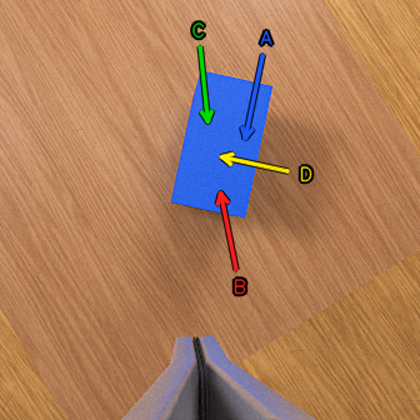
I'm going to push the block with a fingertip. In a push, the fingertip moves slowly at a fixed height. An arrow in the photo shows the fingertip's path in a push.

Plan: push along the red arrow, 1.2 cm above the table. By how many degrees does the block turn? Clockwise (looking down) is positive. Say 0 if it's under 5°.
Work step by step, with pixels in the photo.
The push goes from (236, 269) to (220, 193).
In the photo, it goes mostly up.
The center of mass is at (216, 150). Projected to the push's height, it's at (212, 153).
The push's line passes through the center of mass.
Pushing up, through the center of mass, slides it with almost no turn.
Answer: 0
